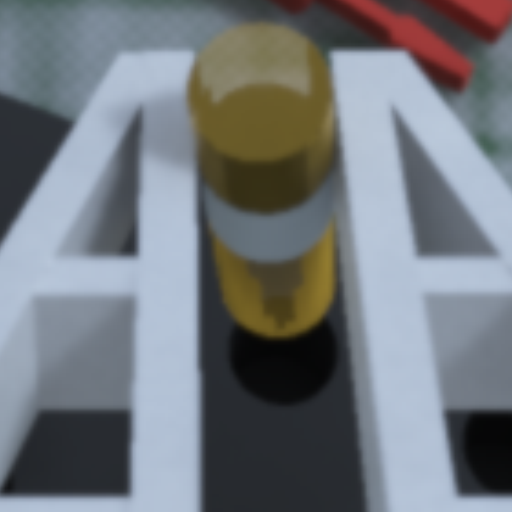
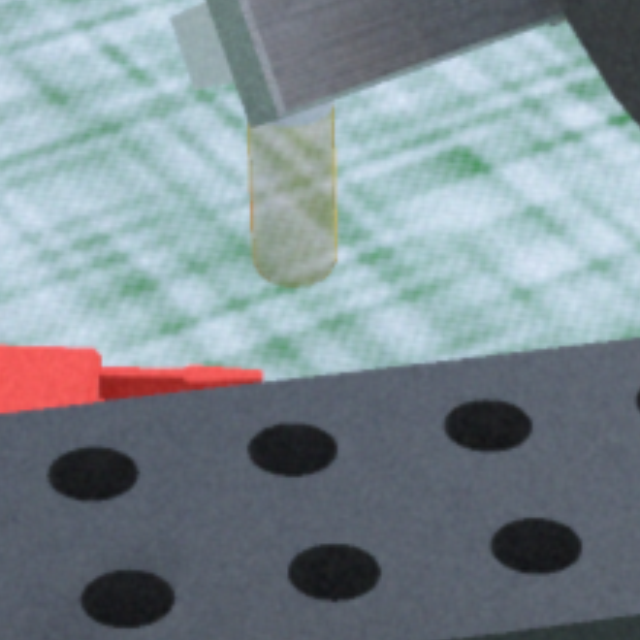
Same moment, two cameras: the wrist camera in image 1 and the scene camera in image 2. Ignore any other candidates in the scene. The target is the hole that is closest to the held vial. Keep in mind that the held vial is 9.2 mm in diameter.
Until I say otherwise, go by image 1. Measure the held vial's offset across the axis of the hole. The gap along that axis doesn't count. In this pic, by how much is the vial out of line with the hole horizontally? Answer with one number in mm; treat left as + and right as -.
+1 mm
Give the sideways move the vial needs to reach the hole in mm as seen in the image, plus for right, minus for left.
+1 mm
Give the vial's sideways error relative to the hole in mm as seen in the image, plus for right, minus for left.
-1 mm
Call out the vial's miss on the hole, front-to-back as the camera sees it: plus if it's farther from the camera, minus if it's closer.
-3 mm
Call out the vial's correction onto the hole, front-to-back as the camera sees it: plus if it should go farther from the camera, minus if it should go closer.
+3 mm
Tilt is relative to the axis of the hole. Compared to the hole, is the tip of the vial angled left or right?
Right.
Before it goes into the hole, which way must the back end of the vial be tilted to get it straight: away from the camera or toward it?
The back end must be tilted 2.7° away from the camera.
